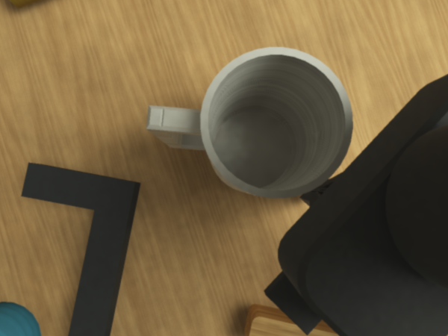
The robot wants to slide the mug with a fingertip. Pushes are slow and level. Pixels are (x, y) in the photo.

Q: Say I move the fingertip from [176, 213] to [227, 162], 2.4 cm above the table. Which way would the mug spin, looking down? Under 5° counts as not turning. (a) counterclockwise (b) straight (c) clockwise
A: b
